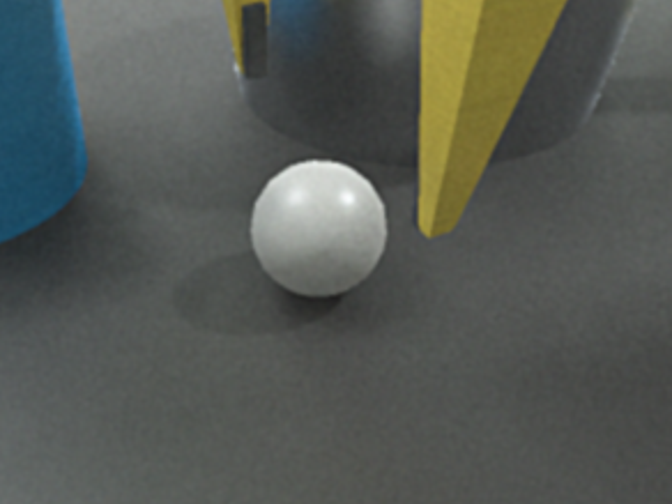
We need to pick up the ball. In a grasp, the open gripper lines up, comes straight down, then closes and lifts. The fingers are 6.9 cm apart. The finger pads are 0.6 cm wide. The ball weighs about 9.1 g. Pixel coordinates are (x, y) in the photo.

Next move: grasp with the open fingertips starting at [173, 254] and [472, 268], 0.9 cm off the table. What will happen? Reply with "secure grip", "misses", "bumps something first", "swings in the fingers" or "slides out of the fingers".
secure grip
